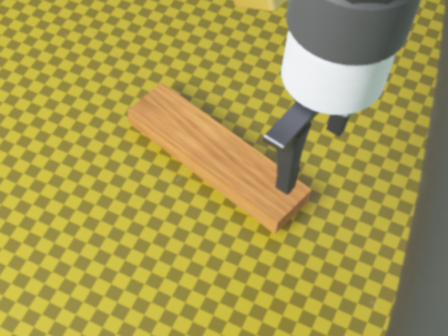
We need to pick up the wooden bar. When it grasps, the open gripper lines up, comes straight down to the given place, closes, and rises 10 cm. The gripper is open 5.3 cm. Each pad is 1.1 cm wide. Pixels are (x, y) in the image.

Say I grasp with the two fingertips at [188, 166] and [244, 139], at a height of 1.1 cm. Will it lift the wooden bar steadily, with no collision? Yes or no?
Yes
